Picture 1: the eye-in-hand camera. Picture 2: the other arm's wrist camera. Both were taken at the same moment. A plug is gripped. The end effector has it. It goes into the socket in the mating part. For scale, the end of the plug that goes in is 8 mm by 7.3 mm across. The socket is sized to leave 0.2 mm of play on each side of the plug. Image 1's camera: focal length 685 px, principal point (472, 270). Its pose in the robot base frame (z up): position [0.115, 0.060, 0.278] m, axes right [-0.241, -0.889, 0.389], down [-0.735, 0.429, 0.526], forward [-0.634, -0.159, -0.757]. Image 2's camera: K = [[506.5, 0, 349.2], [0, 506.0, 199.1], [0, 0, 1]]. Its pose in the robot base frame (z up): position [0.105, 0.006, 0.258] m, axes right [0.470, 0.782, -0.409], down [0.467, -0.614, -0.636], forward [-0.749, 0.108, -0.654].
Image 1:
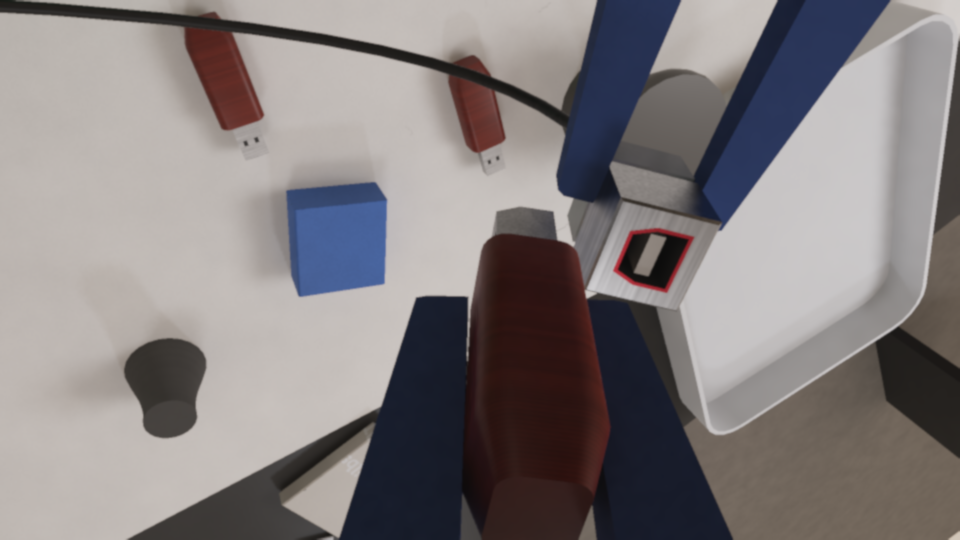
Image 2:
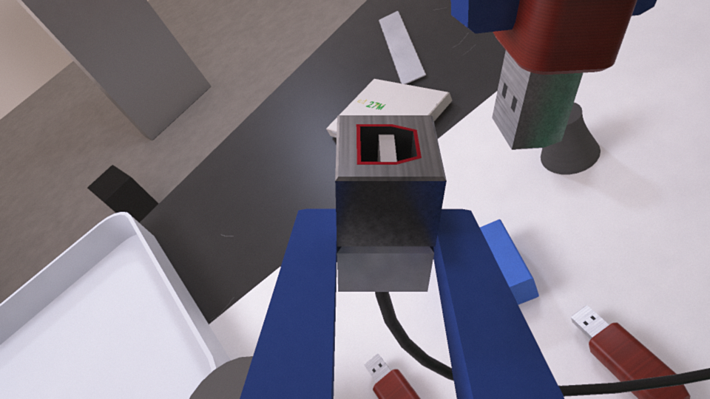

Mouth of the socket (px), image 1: (650, 258)
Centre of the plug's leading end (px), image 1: (520, 232)
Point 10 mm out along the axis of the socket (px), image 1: (666, 298)
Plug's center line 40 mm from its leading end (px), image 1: (533, 475)
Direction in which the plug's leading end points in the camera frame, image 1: [0.03, -0.56, 0.83]
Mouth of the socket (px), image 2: (387, 143)
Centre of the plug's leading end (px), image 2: (526, 132)
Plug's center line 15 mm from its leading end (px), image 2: (555, 24)
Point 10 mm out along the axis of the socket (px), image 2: (391, 79)
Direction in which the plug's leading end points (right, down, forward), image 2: [0.00, 0.76, 0.65]
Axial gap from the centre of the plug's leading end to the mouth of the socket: 1.9 mm
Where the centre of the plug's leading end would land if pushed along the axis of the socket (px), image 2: (523, 143)
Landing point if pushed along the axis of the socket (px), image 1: (519, 226)

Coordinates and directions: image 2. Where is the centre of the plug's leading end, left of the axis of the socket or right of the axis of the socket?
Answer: Right

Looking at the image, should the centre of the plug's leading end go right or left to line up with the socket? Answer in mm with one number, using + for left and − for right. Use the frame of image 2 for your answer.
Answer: 18.3

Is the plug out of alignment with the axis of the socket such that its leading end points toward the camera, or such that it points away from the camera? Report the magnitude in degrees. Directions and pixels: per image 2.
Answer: Toward, 2°

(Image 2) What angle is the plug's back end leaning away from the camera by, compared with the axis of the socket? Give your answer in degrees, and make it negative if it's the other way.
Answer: 2

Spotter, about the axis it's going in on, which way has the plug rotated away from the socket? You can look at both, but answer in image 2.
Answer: Counterclockwise

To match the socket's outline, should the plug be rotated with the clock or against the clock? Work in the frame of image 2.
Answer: with

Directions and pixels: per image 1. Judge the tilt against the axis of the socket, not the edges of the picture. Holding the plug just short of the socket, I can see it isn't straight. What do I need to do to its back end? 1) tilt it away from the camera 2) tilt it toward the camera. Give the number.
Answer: 2

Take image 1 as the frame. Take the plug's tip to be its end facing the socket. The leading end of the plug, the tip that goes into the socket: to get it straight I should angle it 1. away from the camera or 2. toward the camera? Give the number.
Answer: 1
